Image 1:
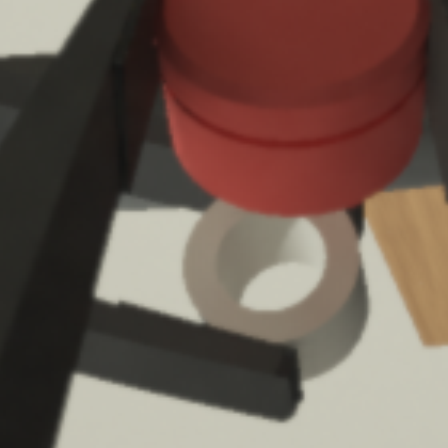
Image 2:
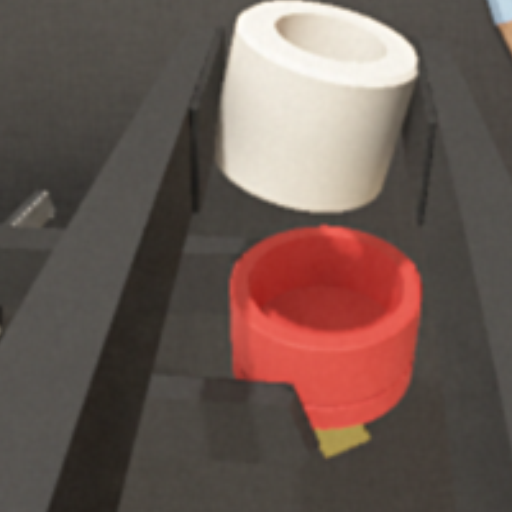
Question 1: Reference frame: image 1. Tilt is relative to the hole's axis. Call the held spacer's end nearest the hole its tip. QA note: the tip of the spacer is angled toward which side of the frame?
Left
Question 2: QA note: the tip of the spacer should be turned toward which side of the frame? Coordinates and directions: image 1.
Right
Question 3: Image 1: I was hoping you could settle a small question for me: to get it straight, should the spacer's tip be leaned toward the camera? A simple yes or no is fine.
No
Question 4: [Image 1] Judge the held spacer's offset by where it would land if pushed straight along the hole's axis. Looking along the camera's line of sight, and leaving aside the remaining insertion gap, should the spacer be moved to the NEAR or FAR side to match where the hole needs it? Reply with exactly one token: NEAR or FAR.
FAR
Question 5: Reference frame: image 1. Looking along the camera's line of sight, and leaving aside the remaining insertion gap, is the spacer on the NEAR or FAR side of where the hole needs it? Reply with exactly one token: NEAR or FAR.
NEAR
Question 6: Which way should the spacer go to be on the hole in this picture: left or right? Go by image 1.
right
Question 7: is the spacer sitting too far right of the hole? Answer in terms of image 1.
no
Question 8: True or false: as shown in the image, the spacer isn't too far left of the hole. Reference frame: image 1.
False
